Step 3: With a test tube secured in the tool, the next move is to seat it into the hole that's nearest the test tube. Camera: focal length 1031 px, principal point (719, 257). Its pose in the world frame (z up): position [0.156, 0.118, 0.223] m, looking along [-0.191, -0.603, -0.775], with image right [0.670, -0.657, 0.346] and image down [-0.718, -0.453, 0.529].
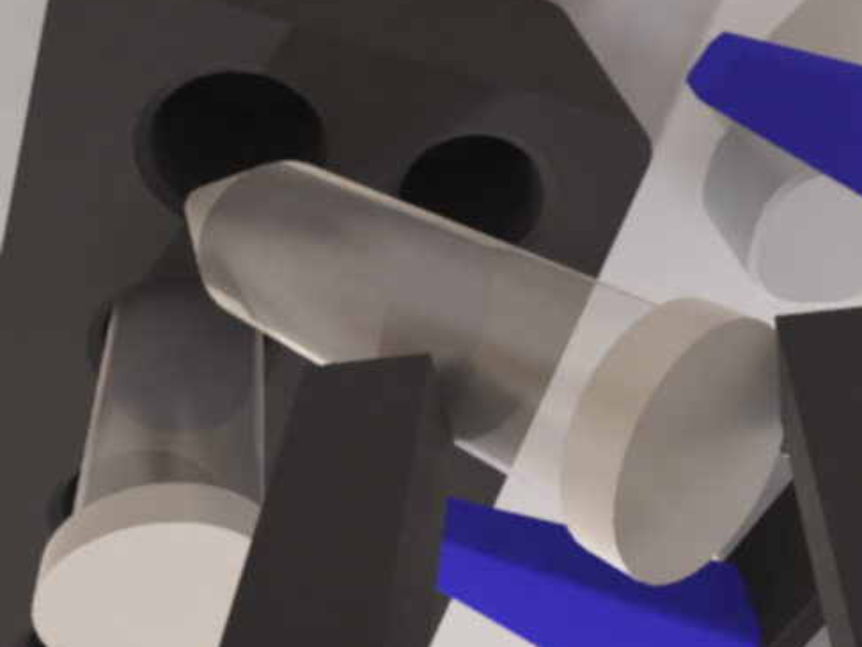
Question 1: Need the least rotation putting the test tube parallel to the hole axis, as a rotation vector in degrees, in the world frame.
[-19, -26, 0]
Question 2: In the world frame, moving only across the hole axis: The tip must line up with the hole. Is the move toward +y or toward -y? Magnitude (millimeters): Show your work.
Move to the right ≈ 4.6 mm, along [0.48, -0.88, 0.00]
Move away from the viewer ≈ -7.5 mm, along [-0.88, -0.48, 0.00]
y: 4.6 × -0.88 + -7.5 × -0.48 = -0.4 mm
So: -y, 0.4 mm
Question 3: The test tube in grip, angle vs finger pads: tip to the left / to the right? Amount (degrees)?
left, 46°
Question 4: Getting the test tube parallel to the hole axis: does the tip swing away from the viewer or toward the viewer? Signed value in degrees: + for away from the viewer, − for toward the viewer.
-15
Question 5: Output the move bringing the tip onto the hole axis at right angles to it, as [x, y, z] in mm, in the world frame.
[8.8, -0.4, 0.0]
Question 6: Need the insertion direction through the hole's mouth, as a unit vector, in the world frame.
[0.00, 0.00, -1.00]
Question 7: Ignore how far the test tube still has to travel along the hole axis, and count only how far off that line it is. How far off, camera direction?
7.5 mm too far from the camera.
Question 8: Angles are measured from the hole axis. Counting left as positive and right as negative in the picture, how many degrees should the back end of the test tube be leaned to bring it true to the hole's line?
29°
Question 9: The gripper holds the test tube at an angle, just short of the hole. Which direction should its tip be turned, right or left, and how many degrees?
Right, 29 degrees
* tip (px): (204, 205)
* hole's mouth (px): (241, 152)
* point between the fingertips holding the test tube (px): (610, 370)
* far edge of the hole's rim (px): (236, 222)
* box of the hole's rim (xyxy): [148, 76, 327, 222]
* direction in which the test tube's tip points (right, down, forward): [-0.79, -0.28, 0.55]
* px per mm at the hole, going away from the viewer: 5.7
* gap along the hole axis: 4.1 mm
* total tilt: 32°
